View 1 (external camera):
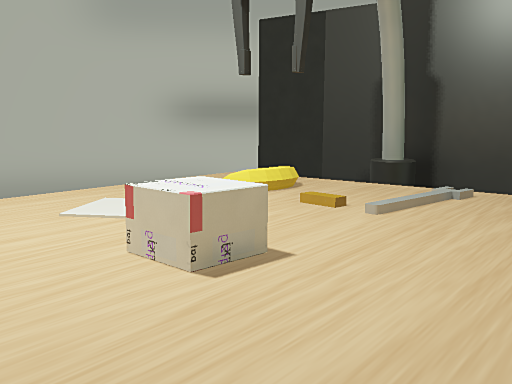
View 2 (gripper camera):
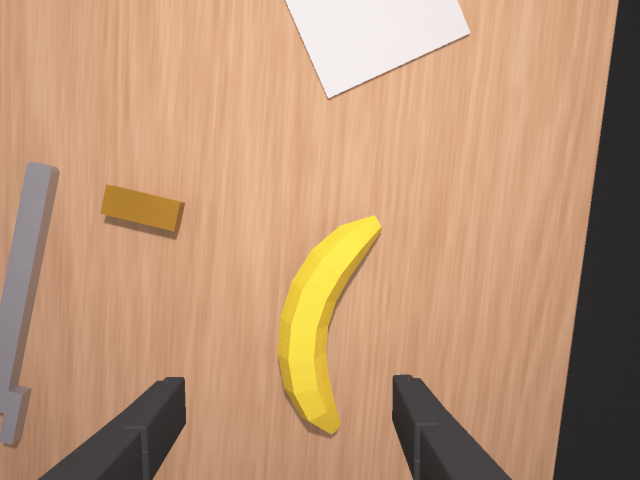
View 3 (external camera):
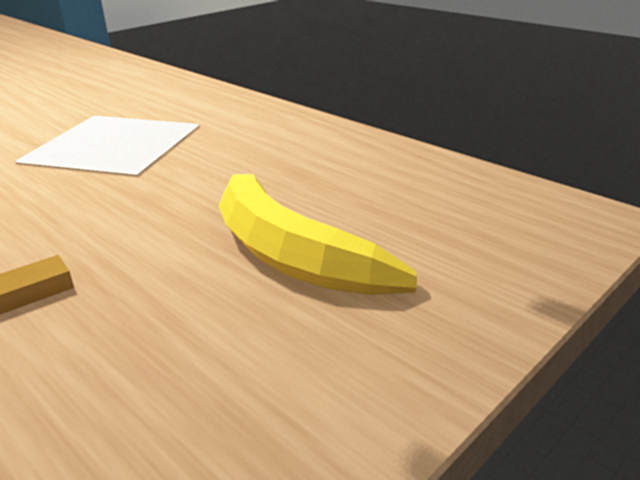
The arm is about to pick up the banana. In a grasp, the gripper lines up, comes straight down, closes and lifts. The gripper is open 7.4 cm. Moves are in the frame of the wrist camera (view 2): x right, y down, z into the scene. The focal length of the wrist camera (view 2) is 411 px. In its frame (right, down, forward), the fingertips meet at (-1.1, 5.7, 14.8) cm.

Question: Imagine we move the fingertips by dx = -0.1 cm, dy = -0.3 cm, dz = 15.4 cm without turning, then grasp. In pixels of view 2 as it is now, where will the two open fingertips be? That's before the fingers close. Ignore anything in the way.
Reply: (252, 313) and (353, 312)

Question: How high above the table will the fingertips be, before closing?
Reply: 0.6 cm

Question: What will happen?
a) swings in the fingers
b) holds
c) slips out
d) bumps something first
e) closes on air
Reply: b
